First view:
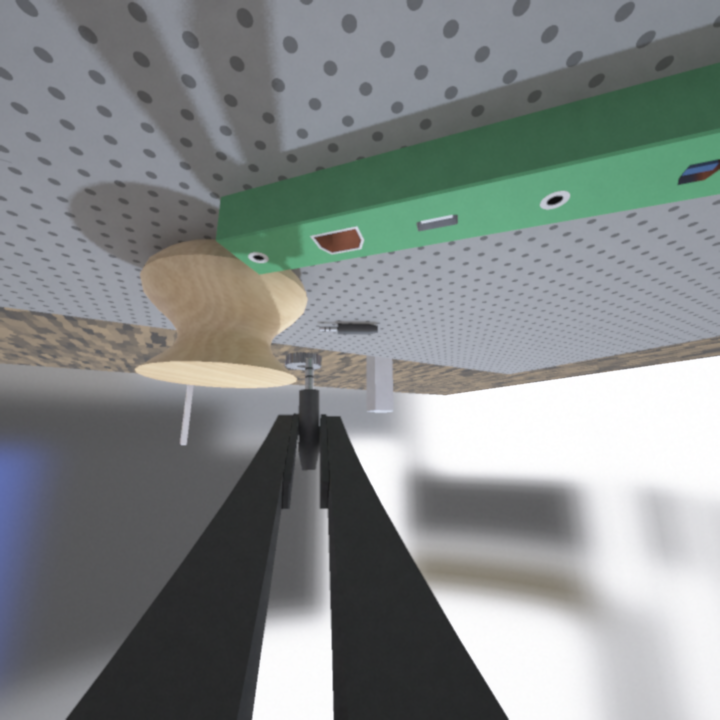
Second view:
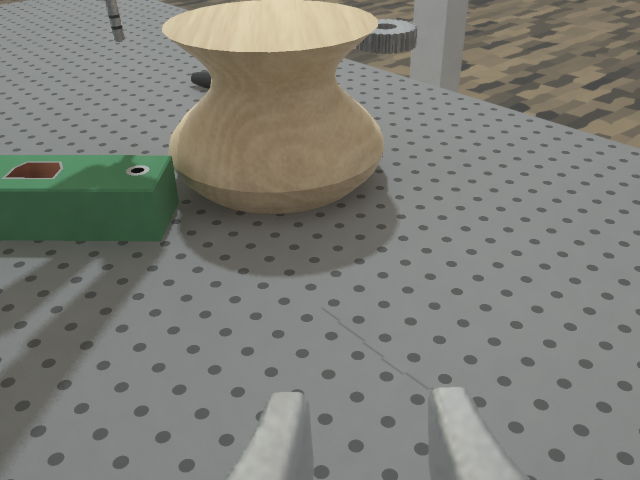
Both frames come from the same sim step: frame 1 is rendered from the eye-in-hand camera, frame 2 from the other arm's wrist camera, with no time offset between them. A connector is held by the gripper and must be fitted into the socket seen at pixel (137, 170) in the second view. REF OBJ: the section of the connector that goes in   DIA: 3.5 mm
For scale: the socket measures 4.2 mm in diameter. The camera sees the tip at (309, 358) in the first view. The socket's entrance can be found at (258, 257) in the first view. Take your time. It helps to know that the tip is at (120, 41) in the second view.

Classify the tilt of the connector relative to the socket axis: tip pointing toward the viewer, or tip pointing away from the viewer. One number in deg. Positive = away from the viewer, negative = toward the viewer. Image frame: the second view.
1

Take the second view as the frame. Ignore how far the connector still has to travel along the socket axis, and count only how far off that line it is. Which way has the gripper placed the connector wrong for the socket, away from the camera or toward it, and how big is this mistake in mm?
Away from the camera, 30 mm.

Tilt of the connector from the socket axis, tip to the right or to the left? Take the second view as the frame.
Right

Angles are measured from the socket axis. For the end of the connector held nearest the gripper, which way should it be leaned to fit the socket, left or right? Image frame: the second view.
right
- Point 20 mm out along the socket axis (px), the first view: (254, 307)
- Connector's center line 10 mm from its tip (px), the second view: (112, 9)
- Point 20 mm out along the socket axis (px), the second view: (126, 110)
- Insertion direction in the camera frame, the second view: [0.01, 0.85, 0.53]
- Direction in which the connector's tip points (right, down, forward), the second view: [0.06, 0.83, 0.56]
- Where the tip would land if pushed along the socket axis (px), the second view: (136, 135)
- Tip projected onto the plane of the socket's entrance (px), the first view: (311, 286)
